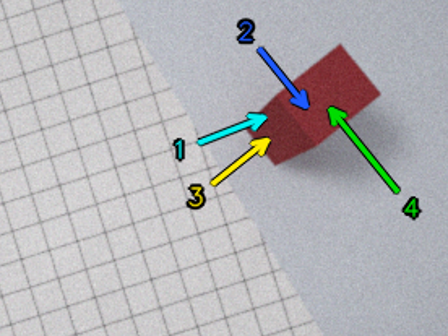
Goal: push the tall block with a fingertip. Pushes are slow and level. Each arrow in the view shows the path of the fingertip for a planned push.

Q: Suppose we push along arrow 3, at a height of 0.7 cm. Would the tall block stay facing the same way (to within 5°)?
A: Yes

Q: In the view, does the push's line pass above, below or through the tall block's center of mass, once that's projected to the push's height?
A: Through it

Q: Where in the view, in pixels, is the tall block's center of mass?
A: (303, 113)

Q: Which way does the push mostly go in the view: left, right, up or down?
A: right

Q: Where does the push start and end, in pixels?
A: From (213, 183) to (267, 140)
